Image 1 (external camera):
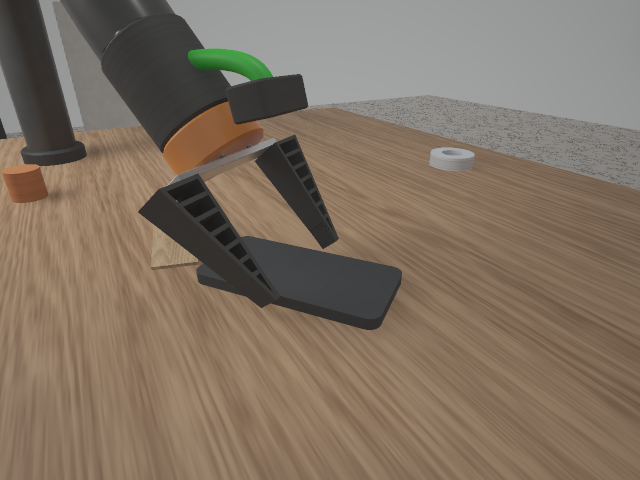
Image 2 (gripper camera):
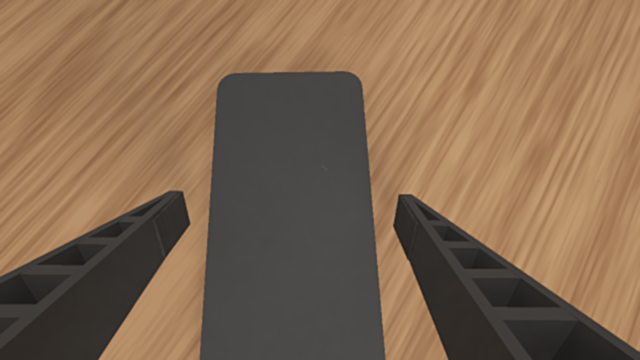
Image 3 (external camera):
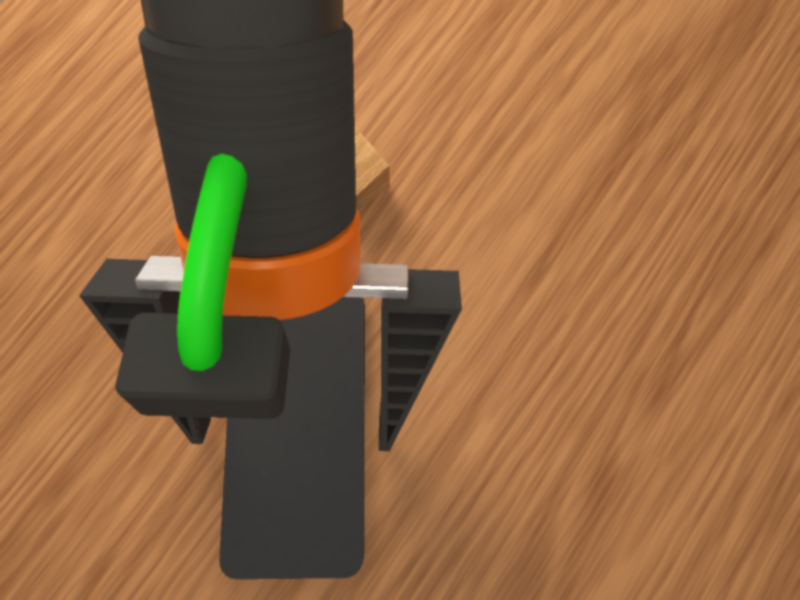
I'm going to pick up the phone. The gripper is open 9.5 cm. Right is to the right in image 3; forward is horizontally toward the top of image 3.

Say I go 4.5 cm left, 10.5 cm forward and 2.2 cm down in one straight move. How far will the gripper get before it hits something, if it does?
About 2.4 cm
